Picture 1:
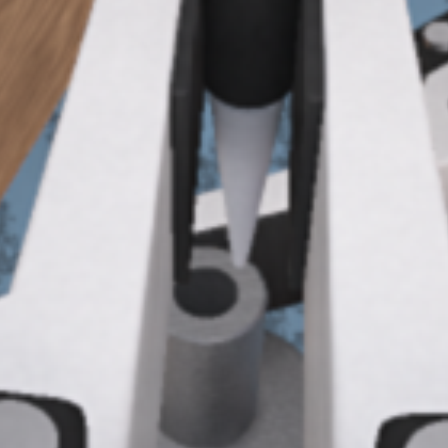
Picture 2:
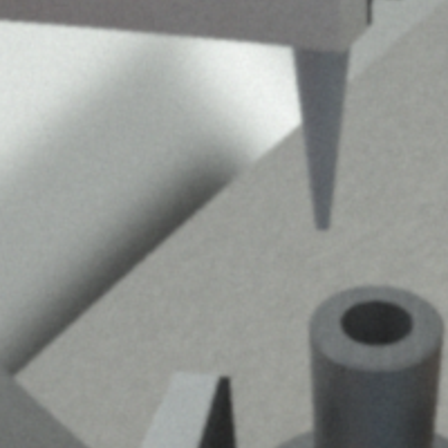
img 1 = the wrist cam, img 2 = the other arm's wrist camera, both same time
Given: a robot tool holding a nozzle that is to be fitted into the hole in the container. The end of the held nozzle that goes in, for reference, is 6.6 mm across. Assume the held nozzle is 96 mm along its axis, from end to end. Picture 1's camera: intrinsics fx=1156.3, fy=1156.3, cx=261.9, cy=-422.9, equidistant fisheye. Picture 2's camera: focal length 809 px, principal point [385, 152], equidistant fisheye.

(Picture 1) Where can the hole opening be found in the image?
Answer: [205, 292]

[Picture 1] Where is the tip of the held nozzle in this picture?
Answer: [239, 262]

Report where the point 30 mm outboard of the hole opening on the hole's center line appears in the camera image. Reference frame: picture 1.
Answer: [210, 110]

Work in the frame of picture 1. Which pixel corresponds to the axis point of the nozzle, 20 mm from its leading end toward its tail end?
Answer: [245, 131]

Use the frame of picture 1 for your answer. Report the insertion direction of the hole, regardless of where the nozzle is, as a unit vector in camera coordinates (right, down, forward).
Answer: [-0.05, 0.93, 0.35]

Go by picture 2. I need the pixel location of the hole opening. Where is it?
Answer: [376, 322]

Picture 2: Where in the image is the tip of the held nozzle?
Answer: [322, 226]

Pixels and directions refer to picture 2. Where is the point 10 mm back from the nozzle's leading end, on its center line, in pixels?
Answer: [321, 120]

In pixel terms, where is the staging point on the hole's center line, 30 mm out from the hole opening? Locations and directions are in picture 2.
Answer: [384, 20]

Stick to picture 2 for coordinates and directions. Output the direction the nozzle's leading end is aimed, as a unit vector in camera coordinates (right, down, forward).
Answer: [-0.03, 0.90, 0.44]

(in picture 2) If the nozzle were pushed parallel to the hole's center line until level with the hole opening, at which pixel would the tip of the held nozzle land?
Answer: [324, 334]

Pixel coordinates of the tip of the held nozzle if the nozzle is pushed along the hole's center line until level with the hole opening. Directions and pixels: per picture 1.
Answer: [235, 324]

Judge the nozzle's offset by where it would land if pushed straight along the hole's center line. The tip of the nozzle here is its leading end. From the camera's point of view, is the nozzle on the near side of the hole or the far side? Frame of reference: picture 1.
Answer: The near side.

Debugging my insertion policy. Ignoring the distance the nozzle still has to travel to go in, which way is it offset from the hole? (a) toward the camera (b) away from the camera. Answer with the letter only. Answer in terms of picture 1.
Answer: a

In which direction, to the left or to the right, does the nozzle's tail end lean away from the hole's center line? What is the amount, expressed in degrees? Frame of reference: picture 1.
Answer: 0°
